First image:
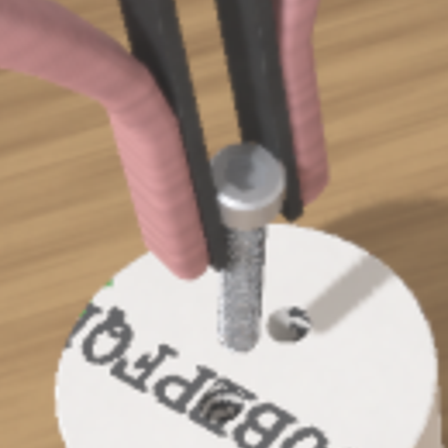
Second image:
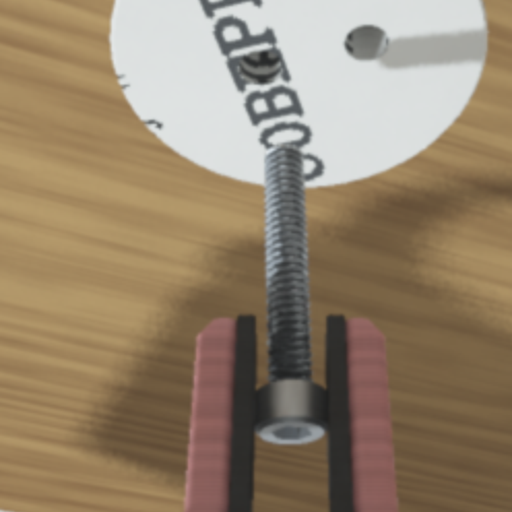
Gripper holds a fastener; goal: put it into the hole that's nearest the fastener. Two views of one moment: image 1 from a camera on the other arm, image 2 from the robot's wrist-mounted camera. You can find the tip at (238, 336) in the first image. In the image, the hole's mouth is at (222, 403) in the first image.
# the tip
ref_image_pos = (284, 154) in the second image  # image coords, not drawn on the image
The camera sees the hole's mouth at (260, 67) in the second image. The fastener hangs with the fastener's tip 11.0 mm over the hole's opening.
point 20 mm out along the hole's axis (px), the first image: (191, 278)
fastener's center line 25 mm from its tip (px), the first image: (245, 194)
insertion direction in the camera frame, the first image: [0.06, 0.48, 0.88]
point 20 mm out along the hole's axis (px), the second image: (256, 207)
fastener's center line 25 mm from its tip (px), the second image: (290, 398)
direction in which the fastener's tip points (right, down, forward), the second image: [-0.03, -0.85, 0.52]
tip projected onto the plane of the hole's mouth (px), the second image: (284, 82)
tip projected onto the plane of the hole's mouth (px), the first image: (253, 401)
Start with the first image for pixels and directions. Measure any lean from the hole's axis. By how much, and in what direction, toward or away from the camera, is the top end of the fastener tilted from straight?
10° toward the camera
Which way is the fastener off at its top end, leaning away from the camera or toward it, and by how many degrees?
Toward the camera, 10°
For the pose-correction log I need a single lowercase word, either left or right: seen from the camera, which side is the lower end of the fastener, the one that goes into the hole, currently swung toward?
left
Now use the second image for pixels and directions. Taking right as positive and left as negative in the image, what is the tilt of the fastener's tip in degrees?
-2°
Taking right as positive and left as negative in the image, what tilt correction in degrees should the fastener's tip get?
2°
